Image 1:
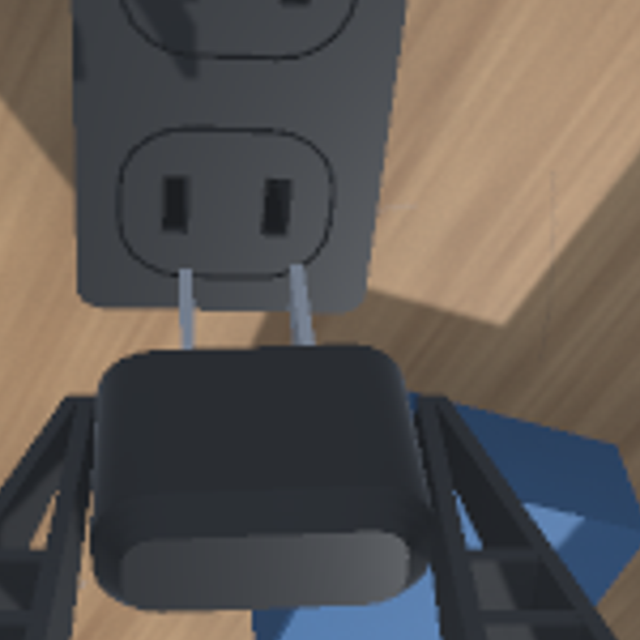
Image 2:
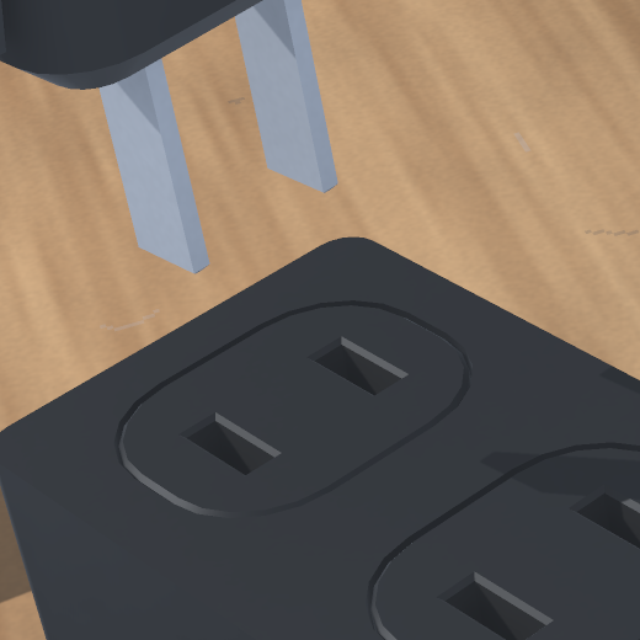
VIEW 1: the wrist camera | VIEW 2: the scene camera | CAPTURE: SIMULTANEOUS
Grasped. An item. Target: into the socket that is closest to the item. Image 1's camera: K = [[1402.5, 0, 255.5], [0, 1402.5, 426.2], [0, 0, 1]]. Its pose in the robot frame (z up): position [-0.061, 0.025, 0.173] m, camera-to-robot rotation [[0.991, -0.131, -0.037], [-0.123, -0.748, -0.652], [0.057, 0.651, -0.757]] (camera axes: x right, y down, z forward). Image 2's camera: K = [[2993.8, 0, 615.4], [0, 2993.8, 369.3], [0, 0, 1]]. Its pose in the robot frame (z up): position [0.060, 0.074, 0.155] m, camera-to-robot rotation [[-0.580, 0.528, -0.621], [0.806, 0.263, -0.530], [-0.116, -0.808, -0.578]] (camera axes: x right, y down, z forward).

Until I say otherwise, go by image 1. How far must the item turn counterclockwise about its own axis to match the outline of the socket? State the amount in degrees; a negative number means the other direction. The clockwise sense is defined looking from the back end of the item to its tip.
-4

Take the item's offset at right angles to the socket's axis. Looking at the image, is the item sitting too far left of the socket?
No
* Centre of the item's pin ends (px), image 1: (240, 287)
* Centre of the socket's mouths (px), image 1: (225, 206)
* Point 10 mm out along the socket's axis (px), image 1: (229, 250)
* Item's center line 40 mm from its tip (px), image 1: (261, 532)
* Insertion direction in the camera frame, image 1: [-0.06, -0.65, 0.76]
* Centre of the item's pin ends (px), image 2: (240, 219)
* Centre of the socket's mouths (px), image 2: (294, 404)
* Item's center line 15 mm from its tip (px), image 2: (200, 42)
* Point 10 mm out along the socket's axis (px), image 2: (270, 297)
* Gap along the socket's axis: 17.6 mm
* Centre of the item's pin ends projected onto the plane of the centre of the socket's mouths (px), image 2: (283, 410)
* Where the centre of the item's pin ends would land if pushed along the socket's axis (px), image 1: (234, 206)
